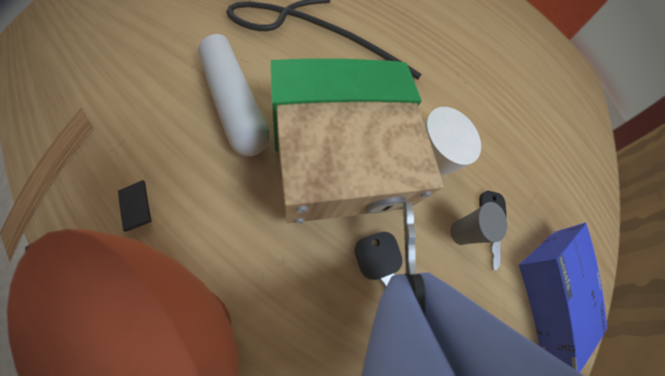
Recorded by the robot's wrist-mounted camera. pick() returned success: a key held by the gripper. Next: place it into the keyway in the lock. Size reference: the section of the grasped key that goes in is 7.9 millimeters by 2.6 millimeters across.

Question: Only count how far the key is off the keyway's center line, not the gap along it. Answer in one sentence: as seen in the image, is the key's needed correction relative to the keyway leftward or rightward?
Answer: Its needed correction is leftward.

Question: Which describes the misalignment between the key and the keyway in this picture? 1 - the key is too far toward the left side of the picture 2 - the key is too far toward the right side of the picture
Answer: 2

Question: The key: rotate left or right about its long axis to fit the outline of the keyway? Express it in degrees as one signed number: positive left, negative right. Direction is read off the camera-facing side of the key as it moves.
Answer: -10

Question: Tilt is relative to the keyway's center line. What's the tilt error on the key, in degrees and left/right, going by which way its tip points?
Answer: 9° right

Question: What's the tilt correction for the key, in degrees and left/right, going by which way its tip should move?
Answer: 9° left
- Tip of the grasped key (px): x=408, y=203
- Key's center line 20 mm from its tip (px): x=410, y=253
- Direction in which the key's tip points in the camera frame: [0.00, -0.96, 0.29]
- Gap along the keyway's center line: 0.4 mm
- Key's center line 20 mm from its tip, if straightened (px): x=418, y=252
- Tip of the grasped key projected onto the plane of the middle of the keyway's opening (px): x=407, y=202
